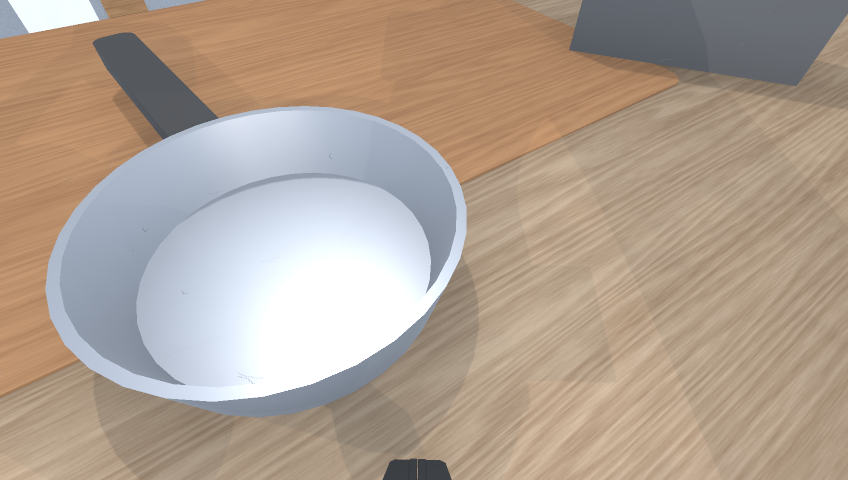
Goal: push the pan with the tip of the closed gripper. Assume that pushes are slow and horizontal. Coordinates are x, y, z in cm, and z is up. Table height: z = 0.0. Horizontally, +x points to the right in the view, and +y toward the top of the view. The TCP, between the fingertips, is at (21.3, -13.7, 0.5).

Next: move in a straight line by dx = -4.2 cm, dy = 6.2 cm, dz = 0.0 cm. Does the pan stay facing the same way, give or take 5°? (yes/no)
yes

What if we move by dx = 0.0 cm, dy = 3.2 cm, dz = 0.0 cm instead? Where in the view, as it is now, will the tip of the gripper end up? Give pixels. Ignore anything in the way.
(418, 359)

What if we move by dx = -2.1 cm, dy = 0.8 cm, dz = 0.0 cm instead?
(343, 438)
